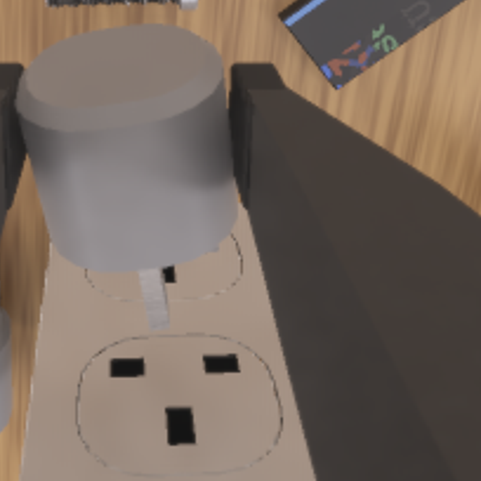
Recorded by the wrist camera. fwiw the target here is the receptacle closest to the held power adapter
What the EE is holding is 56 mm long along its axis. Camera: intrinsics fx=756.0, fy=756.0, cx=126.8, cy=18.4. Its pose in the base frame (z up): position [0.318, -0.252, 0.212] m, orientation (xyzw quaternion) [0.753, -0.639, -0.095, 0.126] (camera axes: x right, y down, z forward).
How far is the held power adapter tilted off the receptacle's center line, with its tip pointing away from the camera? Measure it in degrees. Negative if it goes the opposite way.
9

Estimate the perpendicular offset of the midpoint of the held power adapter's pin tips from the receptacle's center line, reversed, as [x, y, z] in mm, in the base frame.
[0.8, -3.7, 0.9]

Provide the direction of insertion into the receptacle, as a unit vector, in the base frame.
[-0.98, -0.20, 0.00]

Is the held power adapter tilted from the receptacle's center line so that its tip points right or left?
Right

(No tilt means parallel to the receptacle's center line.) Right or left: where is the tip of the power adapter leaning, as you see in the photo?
right

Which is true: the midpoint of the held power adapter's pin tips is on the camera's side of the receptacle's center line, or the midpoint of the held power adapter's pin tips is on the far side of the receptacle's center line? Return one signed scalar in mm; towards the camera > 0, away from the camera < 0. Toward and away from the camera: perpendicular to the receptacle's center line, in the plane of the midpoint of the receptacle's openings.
-0.7

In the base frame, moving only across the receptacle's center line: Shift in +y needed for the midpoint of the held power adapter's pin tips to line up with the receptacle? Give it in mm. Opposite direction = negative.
-3.7

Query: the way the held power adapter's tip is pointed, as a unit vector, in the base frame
[-0.94, -0.31, -0.15]

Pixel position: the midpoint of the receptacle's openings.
[177, 397]

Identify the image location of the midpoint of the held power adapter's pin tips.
[157, 287]

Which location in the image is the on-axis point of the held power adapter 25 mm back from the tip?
[140, 195]

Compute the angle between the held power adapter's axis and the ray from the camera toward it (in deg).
44

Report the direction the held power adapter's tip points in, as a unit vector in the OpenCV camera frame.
[0.15, 0.88, 0.45]

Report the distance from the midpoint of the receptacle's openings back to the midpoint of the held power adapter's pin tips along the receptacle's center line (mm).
28.7

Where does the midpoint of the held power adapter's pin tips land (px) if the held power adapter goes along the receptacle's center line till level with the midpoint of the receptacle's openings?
[160, 395]

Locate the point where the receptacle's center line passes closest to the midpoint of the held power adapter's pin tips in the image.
[175, 289]
